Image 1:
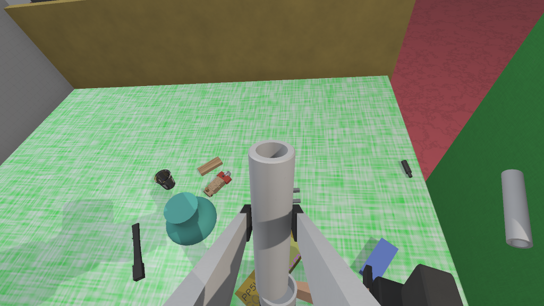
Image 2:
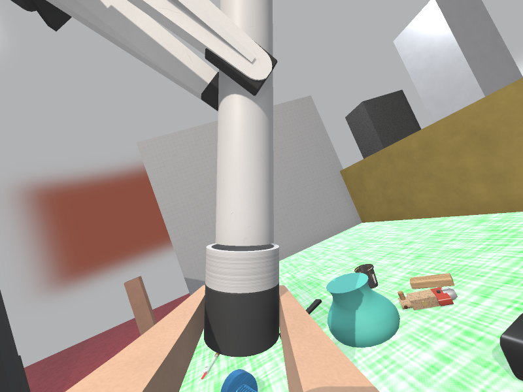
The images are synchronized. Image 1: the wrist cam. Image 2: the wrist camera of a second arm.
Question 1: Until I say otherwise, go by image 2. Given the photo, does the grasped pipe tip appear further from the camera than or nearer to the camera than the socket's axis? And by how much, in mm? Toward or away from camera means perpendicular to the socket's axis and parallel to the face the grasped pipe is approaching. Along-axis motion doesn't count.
5.5 mm further
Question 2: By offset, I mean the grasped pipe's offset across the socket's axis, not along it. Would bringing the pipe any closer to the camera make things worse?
No
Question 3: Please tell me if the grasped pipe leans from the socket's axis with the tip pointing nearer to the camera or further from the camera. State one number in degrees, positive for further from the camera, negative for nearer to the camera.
-0.7
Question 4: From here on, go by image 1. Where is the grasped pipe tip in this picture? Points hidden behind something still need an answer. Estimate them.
(271, 283)
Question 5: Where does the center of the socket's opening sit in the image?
(278, 287)
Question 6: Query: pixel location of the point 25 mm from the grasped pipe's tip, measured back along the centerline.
(271, 264)
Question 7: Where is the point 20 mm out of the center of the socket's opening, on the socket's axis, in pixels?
(278, 271)
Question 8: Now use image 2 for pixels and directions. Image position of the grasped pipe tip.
(244, 242)
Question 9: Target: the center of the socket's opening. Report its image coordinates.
(243, 245)
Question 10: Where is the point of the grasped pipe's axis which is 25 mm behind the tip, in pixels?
(245, 188)
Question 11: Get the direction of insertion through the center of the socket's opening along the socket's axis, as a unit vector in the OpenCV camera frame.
[0.00, 1.00, -0.08]
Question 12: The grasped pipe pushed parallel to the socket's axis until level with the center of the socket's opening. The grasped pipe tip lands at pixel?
(244, 244)
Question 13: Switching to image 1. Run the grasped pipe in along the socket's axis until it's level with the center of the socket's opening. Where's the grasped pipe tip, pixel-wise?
(271, 284)
